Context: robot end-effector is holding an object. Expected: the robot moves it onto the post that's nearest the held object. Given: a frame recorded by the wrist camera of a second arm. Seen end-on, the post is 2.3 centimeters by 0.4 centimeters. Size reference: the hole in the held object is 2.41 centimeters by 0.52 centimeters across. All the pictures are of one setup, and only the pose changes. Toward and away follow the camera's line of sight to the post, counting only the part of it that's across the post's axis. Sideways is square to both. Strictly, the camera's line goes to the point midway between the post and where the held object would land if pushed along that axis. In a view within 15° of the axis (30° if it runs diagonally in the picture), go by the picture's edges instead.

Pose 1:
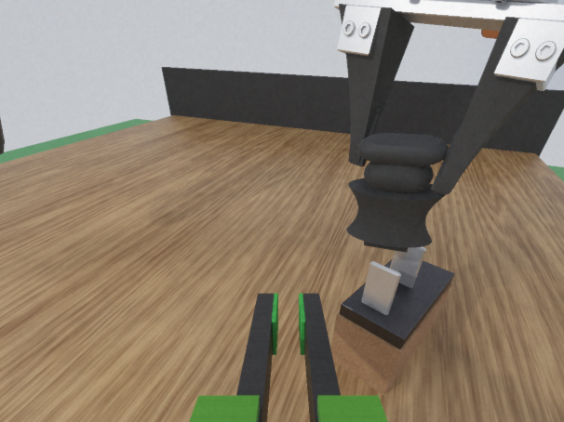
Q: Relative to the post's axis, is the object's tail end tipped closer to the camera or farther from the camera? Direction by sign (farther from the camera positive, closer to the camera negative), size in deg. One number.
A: -10.5
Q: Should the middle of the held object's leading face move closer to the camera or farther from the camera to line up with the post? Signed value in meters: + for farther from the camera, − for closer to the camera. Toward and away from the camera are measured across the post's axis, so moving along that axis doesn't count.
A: -0.0014
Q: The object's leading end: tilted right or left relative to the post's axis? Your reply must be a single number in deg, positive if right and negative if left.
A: 3.8
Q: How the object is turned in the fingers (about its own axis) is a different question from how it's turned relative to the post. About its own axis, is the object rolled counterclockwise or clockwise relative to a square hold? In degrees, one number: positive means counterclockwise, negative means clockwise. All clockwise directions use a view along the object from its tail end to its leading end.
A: 17.4
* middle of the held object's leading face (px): (385, 245)
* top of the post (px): (385, 267)
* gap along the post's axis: 0.0165 m

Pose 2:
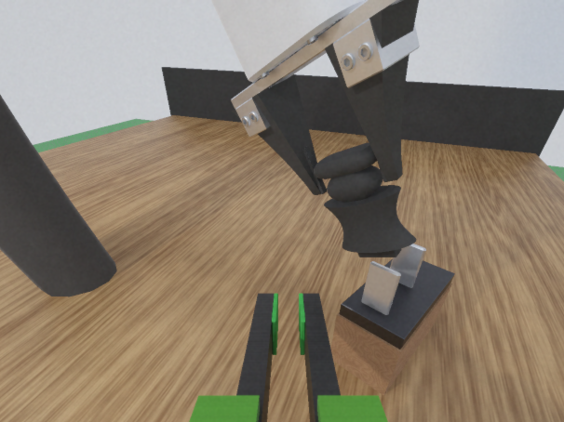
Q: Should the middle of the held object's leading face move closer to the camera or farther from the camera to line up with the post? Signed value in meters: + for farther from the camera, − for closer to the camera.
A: 0.0035
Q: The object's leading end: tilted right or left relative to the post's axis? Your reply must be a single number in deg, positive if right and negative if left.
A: 28.2
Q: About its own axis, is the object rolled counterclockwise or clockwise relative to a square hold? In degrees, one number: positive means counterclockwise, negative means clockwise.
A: 1.6
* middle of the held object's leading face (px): (379, 253)
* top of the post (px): (385, 267)
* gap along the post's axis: 0.0120 m

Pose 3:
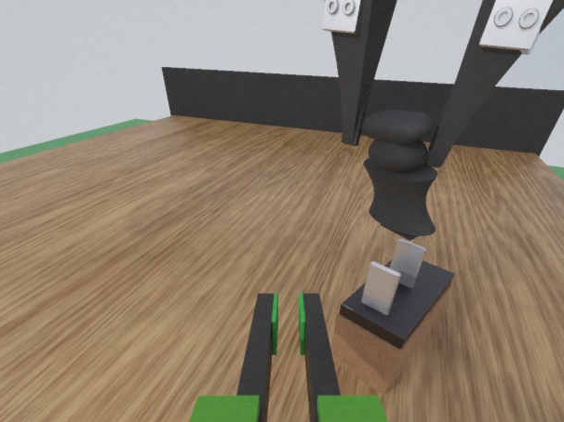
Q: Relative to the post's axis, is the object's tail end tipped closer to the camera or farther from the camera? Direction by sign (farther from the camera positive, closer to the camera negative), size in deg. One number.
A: -8.3
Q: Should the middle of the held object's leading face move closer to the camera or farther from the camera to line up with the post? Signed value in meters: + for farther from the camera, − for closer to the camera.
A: -0.0062
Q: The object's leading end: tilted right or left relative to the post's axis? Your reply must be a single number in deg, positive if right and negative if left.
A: 14.8
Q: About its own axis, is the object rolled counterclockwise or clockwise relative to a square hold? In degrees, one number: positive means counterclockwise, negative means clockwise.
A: -27.6
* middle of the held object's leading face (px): (399, 230)
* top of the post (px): (385, 267)
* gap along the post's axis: 0.0268 m

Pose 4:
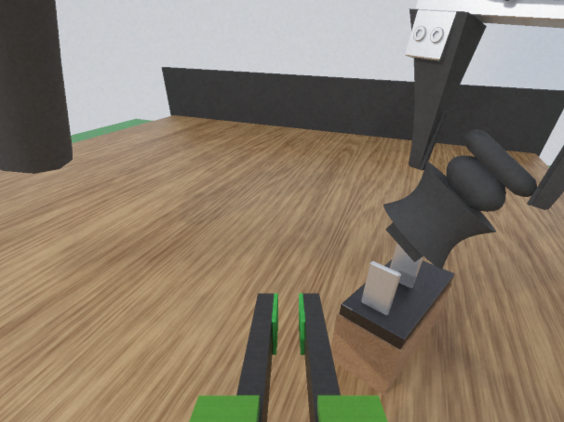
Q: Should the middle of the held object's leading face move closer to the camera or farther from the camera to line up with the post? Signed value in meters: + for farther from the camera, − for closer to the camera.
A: 0.0025
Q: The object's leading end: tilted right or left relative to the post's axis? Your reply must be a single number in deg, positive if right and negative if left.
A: -31.5
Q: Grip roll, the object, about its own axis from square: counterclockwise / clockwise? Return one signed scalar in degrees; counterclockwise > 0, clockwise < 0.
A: 2.9
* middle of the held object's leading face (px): (401, 244)
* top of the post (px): (385, 267)
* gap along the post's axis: 0.0217 m

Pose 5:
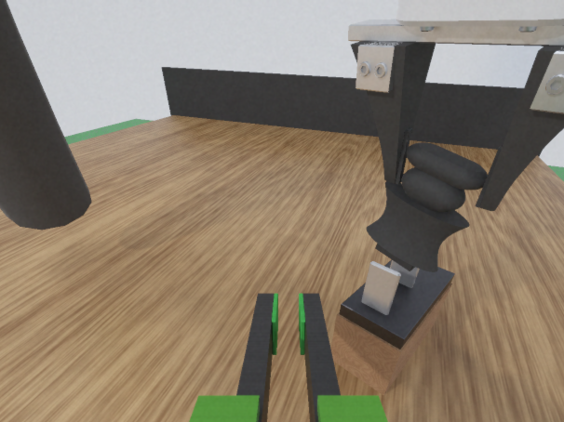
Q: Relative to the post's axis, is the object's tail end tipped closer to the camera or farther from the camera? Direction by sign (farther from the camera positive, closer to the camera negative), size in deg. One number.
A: -3.7
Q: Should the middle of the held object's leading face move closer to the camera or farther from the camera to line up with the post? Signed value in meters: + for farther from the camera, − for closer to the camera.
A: 0.0004
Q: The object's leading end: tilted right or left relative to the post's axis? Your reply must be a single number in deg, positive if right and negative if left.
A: -10.0
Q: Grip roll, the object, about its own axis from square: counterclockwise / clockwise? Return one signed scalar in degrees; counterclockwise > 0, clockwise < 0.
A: -3.3
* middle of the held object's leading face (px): (394, 257)
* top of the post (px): (385, 267)
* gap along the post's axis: 0.0099 m

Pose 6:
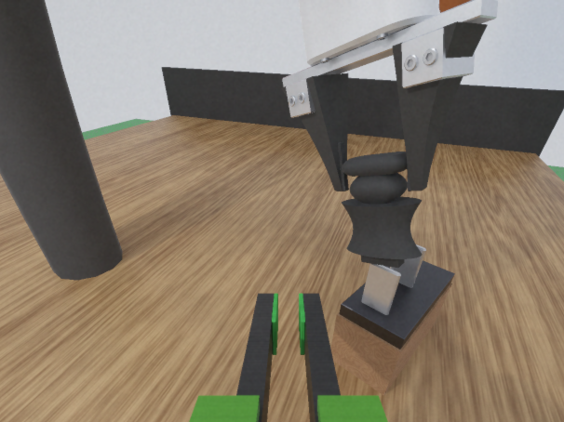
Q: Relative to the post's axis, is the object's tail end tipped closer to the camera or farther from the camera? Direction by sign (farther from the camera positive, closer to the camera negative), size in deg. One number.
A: 6.6
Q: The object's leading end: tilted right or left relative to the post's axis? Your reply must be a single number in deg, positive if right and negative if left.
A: 16.1
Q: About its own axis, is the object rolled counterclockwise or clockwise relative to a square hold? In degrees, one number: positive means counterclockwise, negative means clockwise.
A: 3.2
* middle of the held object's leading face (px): (382, 262)
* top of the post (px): (385, 267)
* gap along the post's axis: 0.0042 m

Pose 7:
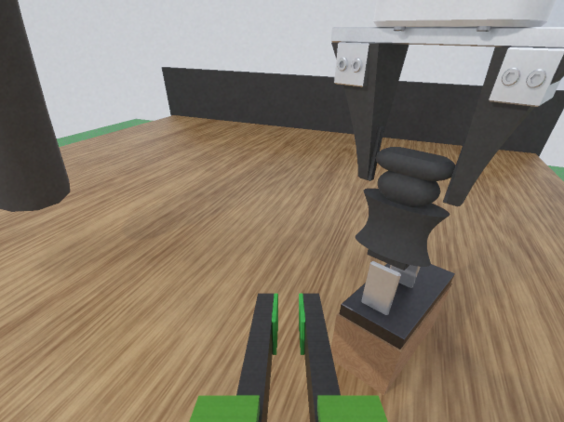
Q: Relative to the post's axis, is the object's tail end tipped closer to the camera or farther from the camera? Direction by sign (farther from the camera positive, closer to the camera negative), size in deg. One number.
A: 0.0
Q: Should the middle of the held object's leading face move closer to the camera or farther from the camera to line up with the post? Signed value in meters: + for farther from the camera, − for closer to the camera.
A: 0.0000
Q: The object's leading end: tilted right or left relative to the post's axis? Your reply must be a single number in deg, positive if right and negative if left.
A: 0.0
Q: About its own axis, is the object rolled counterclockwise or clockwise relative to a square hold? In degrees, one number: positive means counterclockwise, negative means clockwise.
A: 0.0
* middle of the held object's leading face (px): (387, 259)
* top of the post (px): (385, 267)
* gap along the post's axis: 0.0065 m

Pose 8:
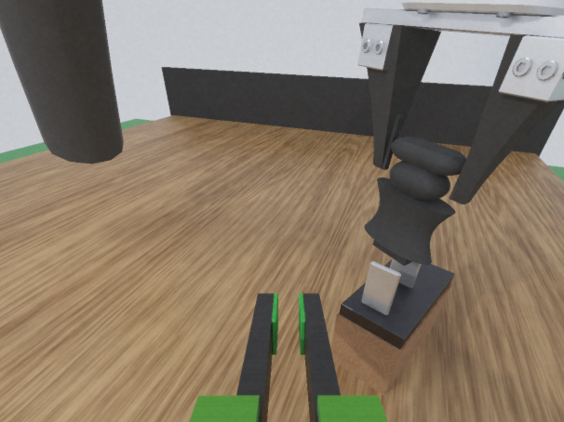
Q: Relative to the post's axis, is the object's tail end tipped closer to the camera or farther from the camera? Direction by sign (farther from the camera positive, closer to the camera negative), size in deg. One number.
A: -0.4
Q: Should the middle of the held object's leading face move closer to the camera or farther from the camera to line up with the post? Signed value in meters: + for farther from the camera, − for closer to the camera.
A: -0.0015
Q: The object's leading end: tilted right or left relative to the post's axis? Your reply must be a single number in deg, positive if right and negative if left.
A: -3.6
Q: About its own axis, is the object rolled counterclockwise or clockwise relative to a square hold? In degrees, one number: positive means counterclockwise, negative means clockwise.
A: -1.7
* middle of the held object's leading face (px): (391, 253)
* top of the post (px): (385, 267)
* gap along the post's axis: 0.0112 m
